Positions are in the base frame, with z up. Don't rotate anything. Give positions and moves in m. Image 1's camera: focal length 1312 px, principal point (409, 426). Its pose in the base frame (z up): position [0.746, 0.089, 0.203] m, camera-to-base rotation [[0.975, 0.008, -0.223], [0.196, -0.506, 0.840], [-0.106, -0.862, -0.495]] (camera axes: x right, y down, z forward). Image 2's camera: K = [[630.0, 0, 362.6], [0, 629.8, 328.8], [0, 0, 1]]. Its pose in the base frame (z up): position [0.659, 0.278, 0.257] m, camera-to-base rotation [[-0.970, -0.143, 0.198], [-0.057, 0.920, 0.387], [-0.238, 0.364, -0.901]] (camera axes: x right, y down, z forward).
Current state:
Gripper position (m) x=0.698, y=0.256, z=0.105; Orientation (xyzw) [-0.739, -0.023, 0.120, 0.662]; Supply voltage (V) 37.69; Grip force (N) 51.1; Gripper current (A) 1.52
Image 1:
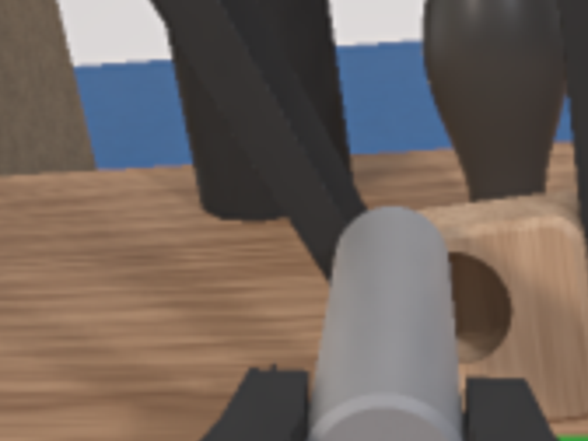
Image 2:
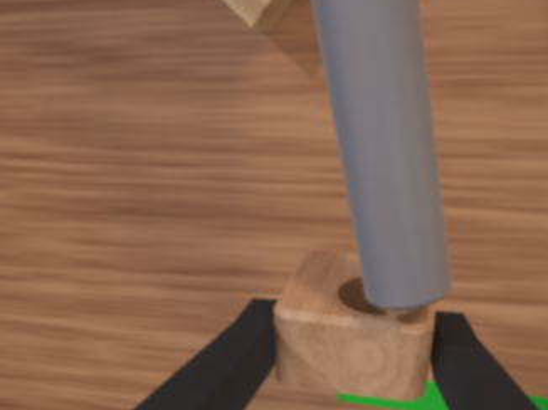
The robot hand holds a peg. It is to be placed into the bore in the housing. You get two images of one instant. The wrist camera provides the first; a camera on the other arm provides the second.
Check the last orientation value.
[-0.739, -0.023, 0.120, 0.662]

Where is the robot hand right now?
x=0.698, y=0.256, z=0.105

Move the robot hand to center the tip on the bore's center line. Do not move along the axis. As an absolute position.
x=0.708, y=0.254, z=0.092
